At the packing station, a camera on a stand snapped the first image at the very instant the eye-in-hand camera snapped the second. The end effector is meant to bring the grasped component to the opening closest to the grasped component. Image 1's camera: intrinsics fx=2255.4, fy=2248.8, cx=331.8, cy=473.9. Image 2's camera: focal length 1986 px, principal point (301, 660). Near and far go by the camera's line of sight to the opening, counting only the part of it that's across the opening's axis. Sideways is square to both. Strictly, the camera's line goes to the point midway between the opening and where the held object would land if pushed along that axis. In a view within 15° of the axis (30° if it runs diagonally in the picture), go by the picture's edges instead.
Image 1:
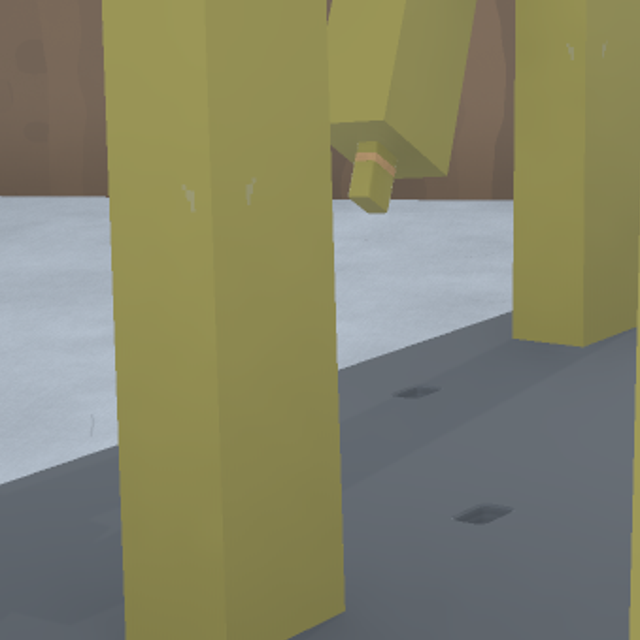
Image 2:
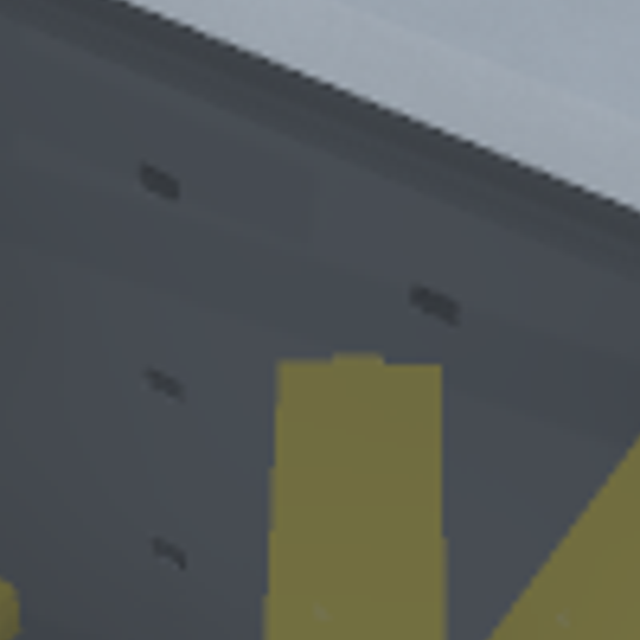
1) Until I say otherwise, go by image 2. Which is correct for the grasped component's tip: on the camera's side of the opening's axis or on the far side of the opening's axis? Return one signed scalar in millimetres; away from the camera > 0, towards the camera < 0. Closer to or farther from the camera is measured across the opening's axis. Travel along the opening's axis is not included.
-7
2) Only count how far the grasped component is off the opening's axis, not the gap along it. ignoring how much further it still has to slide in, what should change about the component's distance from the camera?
make it farther
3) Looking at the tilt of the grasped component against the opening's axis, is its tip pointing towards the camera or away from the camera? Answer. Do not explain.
away
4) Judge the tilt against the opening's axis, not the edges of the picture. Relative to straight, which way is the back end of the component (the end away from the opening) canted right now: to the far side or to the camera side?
Camera side
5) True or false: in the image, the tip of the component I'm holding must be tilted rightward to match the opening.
True
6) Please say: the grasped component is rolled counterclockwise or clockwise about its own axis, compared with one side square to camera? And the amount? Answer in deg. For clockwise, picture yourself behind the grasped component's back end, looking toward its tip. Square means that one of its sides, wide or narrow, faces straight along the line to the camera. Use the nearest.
Unclear from this view: somewhere between 25° clockwise and 21° counterclockwise. A closer look or another angle would help.
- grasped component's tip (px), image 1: (367, 205)
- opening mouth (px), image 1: (416, 391)
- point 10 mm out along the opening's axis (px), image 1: (415, 288)
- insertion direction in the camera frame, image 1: [0.02, 0.96, 0.27]
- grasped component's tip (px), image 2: (358, 365)
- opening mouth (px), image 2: (434, 306)
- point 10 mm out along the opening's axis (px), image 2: (377, 367)
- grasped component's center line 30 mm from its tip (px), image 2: (354, 604)
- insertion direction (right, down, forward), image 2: [0.54, -0.64, 0.54]
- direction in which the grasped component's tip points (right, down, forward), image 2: [0.03, -0.69, 0.72]
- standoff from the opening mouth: 17 mm
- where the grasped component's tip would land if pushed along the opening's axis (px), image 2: (459, 257)
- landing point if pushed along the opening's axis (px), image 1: (370, 379)
